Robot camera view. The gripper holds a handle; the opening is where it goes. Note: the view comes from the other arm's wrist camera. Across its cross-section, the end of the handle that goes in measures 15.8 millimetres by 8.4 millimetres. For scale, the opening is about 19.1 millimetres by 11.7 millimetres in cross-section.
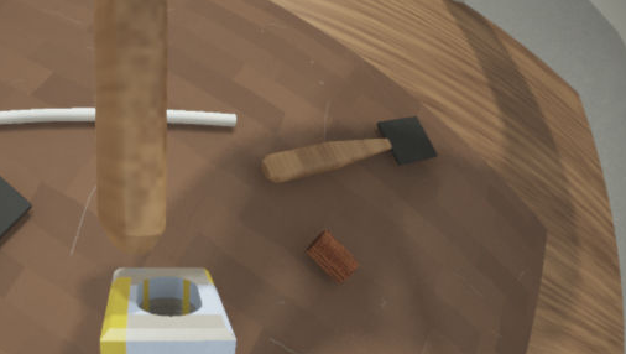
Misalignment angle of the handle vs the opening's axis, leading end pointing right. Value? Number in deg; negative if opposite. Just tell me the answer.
-0.2

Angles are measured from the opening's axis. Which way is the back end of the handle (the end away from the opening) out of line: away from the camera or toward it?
Toward it

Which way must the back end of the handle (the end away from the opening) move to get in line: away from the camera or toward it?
Away from the camera

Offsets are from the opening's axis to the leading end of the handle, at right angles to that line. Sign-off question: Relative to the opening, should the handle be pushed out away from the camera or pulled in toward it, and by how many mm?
Out away from the camera, 3.1 mm

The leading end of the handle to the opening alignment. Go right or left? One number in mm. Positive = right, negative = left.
6.8

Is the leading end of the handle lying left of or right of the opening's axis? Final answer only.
left

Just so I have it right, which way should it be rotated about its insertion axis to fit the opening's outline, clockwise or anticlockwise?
Clockwise

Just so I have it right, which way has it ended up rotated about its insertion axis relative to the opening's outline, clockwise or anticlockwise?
Anticlockwise
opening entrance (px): (168, 294)
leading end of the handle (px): (130, 245)
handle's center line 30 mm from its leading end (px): (129, 64)
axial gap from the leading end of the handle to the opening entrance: 10.2 mm
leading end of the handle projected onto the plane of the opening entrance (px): (131, 300)
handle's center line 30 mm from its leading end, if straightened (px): (129, 65)
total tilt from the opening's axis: 2.7 degrees
